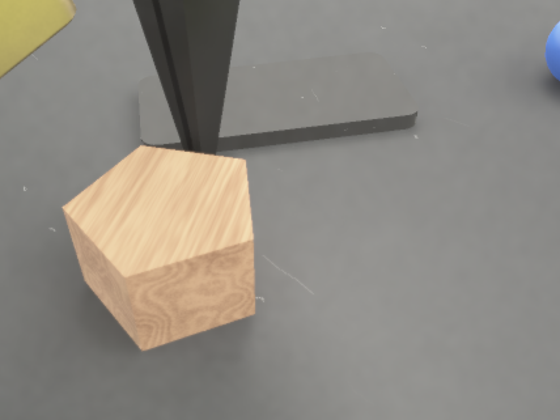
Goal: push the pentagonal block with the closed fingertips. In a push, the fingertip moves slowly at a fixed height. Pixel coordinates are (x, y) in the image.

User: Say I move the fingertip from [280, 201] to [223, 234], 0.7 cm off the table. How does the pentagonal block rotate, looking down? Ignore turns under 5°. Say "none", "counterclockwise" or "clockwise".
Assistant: none
